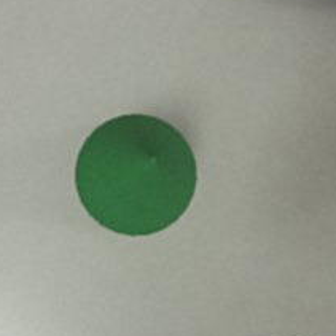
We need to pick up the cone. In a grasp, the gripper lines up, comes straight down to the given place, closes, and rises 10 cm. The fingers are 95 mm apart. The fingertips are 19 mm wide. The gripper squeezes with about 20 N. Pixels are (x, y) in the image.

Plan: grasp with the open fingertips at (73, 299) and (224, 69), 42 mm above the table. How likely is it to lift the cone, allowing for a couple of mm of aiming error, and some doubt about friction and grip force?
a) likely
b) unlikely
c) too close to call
a
